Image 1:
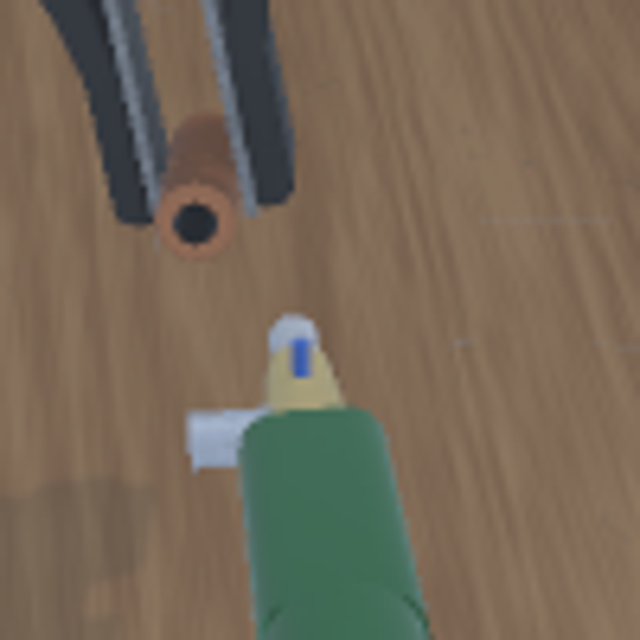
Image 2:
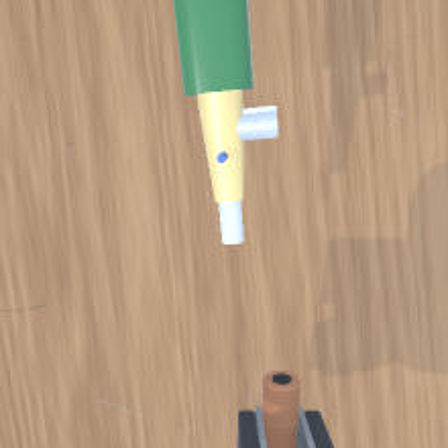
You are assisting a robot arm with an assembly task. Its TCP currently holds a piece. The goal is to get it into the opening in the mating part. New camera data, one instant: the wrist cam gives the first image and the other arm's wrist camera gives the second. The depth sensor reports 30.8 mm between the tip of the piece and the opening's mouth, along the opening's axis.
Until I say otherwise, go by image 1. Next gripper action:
Swing the piece's rear end 5 deg left, pivoting on its tip. Move the piece 10.5 mm left and 2.1 mm away from the camera. Then push it straight in.
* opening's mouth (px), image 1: [195, 224]
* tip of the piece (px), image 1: [292, 337]
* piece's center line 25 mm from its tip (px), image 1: [311, 452]
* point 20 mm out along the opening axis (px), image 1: [182, 299]
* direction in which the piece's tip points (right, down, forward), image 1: [-0.09, -0.32, 0.94]
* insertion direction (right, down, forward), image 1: [-0.01, -0.34, 0.94]
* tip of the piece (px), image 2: [233, 241]
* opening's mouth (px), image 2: [281, 378]
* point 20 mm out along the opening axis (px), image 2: [285, 294]
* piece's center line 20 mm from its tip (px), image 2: [223, 134]
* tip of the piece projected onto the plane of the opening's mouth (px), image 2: [233, 376]
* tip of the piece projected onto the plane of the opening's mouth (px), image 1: [301, 217]
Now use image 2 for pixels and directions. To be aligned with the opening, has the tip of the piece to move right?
yes
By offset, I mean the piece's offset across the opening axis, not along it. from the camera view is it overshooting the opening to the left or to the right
to the left
